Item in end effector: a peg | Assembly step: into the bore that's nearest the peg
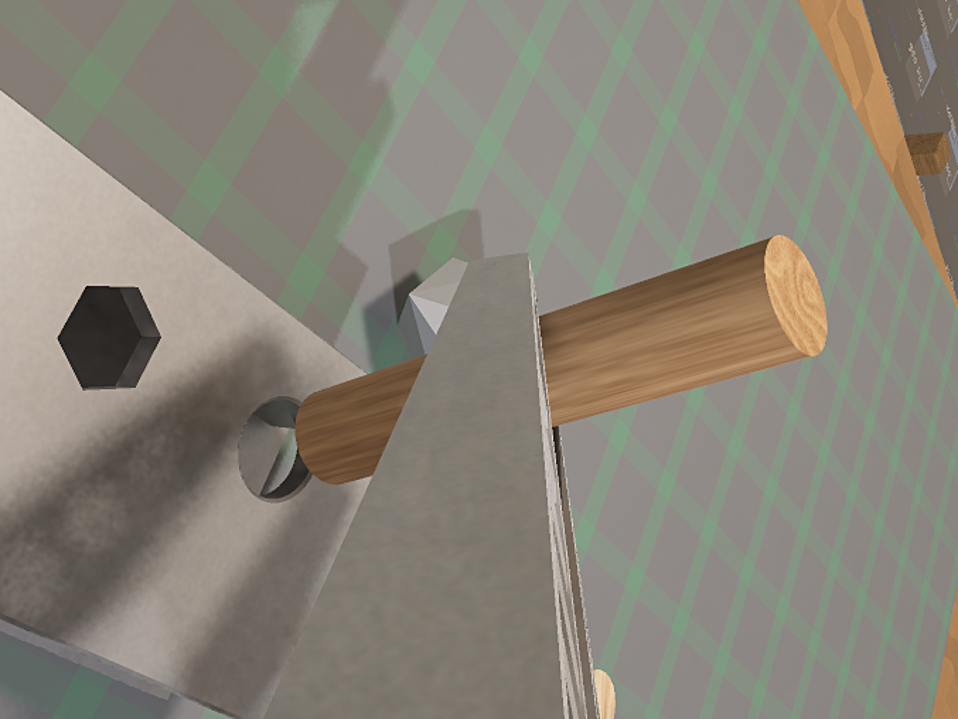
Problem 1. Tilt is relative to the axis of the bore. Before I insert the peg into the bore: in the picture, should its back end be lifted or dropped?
Dropped
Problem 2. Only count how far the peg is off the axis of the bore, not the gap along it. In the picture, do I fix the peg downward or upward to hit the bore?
Fix it downward in the picture.
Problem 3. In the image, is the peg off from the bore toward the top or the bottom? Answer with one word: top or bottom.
top
